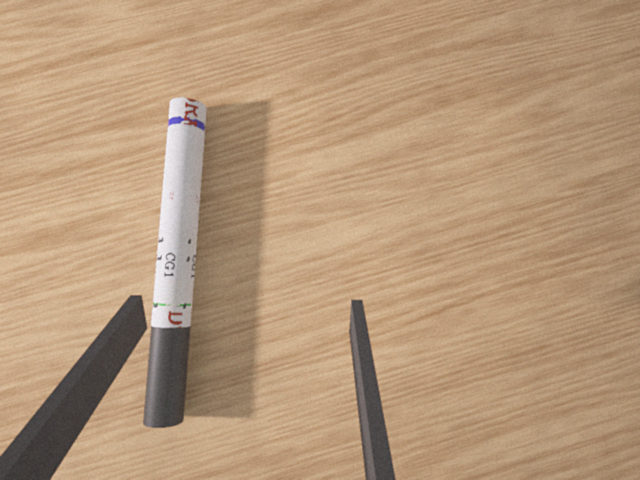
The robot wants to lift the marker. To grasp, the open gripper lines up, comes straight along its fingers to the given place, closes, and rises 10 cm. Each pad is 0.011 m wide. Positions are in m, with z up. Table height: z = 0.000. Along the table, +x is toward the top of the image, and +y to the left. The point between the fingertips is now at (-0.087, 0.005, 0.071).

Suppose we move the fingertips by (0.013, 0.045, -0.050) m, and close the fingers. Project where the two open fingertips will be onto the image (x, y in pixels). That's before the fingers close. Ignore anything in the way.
(87, 269) and (229, 272)

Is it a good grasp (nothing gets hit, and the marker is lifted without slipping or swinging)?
No

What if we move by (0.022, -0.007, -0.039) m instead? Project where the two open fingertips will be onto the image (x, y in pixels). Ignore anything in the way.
(207, 245) and (358, 248)

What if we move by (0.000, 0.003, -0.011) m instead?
(151, 308) and (337, 312)

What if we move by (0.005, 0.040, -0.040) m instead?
(83, 291) and (235, 295)

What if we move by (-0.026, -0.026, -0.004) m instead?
(239, 400) and (439, 404)

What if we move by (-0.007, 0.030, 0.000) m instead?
(38, 334) and (244, 338)

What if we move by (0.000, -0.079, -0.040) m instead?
(396, 304) and (545, 307)
